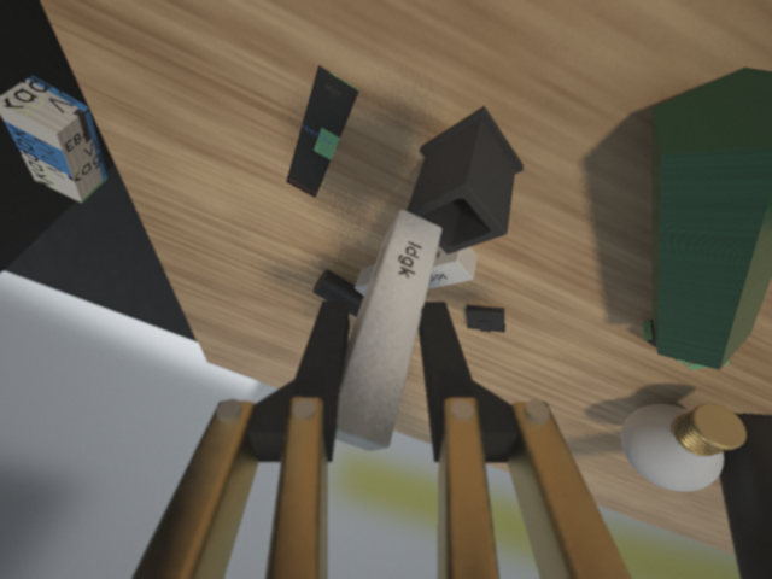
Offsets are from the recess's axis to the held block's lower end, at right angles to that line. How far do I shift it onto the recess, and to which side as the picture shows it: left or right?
13.3 mm to the right

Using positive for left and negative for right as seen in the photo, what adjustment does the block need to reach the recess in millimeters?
-13.3 mm

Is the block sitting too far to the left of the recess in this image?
Yes

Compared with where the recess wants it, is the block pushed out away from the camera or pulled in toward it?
Pushed out

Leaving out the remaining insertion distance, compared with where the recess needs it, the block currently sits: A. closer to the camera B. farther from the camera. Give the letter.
B

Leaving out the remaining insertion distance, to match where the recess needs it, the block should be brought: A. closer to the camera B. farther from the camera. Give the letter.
A

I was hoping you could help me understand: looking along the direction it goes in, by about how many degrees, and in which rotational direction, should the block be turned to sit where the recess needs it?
26° clockwise

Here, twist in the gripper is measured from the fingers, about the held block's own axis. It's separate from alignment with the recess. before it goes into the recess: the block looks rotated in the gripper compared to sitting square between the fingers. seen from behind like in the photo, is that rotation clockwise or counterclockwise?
clockwise
